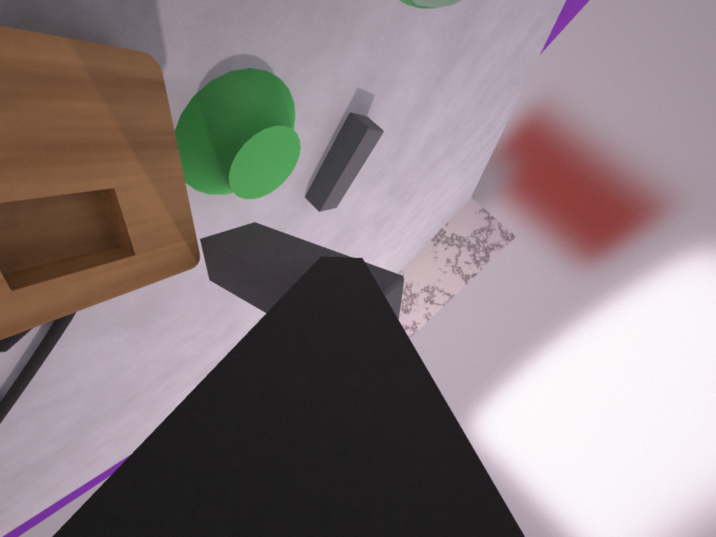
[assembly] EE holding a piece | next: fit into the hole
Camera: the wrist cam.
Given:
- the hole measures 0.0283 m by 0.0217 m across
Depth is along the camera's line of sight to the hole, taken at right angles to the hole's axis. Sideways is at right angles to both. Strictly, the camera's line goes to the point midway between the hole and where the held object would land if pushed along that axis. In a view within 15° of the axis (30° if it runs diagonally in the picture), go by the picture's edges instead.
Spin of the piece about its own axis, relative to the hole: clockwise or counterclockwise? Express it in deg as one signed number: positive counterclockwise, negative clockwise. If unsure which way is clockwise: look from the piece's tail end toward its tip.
2
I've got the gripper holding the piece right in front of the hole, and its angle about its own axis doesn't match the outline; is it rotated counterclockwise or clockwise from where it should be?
It's rotated 2° counterclockwise from where it should be.
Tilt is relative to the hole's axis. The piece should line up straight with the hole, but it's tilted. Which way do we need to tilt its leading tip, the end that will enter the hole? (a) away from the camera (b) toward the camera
b
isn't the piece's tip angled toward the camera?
no
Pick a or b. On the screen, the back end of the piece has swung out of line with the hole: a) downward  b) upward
a
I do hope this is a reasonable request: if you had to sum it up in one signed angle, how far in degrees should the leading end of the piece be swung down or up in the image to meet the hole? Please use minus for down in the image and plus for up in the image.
-2°
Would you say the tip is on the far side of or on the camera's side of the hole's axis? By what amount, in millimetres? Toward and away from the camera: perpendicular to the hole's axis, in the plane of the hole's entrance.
48.1 mm to the far side
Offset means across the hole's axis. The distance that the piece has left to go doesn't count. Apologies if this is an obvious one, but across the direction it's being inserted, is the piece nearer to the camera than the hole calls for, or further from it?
further
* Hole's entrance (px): (66, 235)
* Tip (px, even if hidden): (231, 249)
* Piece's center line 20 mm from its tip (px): (262, 263)
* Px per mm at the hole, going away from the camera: 4.7
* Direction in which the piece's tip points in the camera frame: [-0.81, -0.31, 0.49]
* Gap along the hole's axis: 1.9 mm
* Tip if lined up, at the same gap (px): (69, 237)
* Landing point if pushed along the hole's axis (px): (228, 248)
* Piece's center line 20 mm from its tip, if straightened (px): (264, 262)
